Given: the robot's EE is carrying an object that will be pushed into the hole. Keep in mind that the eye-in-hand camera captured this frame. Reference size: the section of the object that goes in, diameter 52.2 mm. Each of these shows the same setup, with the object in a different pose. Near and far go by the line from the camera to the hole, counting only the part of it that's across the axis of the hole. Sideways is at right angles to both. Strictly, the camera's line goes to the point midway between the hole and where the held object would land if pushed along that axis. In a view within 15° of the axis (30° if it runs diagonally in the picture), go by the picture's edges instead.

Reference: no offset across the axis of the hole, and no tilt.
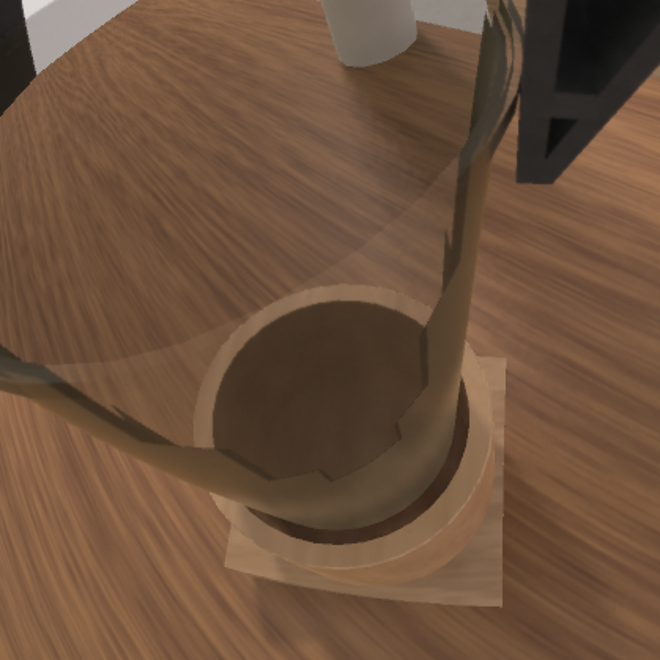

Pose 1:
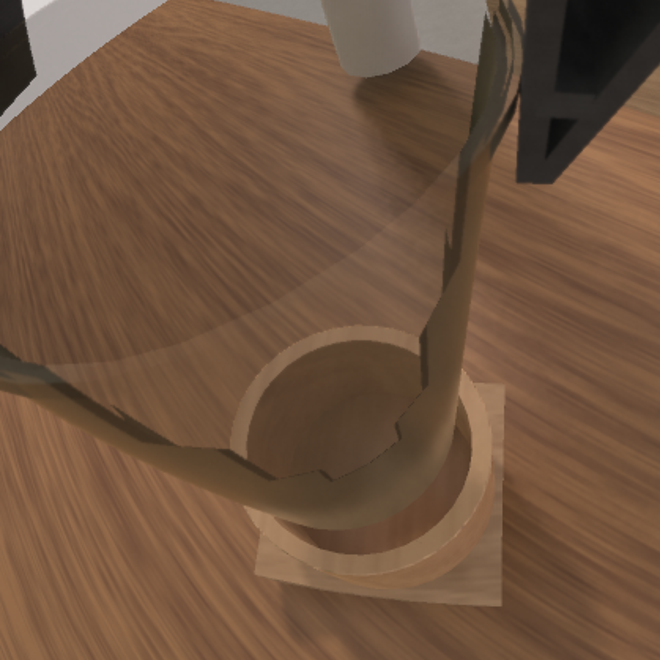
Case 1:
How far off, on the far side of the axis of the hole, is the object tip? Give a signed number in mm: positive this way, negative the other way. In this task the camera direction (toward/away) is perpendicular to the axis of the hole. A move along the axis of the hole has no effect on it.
-1.2
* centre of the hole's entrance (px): [354, 440]
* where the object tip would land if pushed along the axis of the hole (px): [356, 444]

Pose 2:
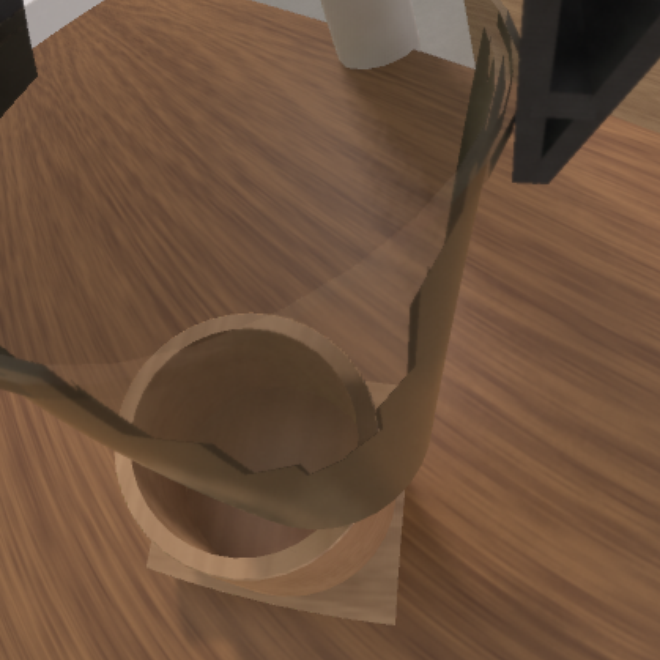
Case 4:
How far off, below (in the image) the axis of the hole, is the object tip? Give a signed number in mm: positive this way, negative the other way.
-6.5
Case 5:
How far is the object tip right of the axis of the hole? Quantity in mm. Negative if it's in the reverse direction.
19.7
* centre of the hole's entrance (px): [237, 434]
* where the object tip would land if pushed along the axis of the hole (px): [321, 426]

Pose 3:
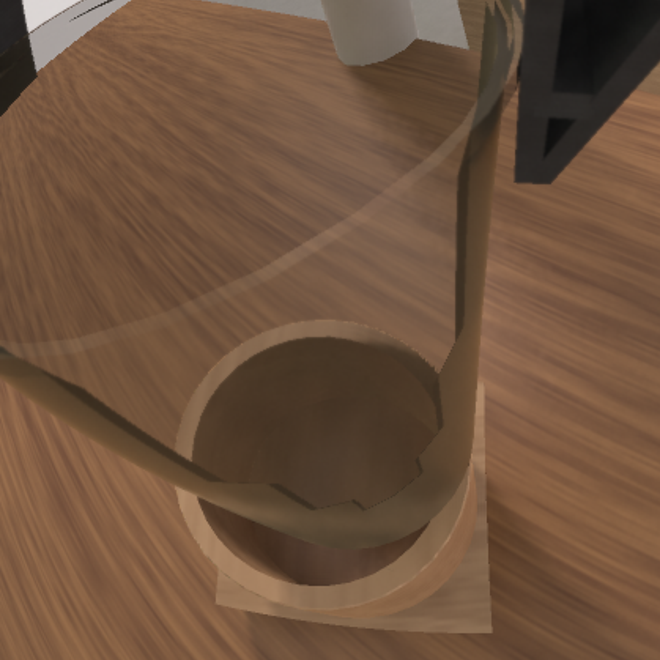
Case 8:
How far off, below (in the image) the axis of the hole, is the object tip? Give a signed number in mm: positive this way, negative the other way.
-5.6
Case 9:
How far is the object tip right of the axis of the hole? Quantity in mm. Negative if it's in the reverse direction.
8.3
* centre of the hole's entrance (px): [312, 452]
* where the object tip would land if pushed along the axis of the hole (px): [353, 434]

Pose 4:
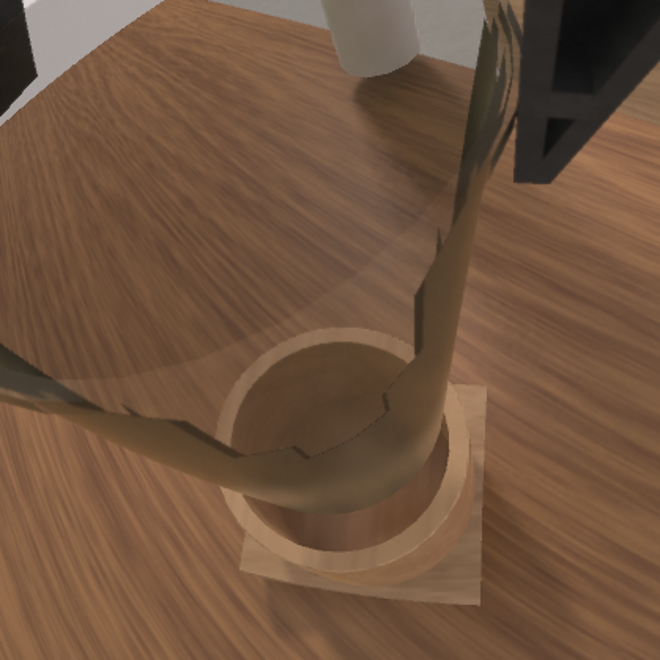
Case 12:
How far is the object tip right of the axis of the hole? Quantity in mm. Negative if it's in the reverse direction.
3.7
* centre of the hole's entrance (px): [335, 440]
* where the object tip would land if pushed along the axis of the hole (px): [349, 435]

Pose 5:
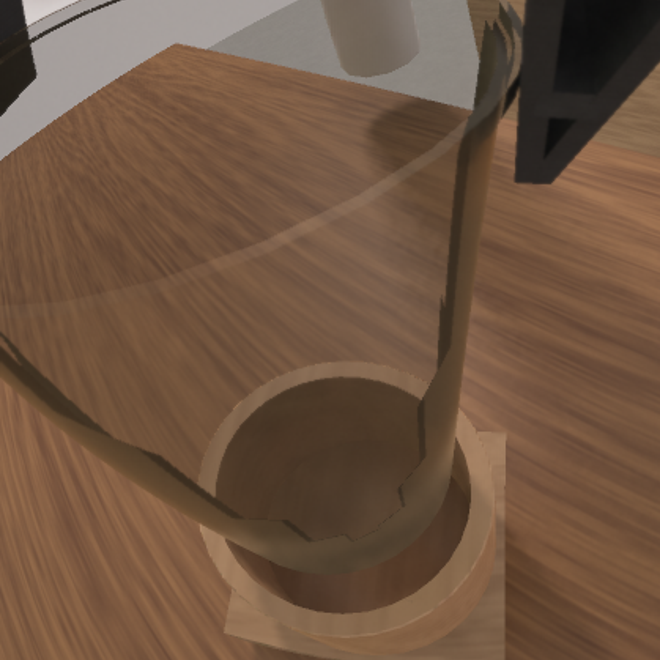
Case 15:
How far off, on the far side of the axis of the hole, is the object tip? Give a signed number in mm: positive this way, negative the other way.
2.5
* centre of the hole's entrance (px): [337, 485]
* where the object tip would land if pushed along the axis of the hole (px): [337, 473]
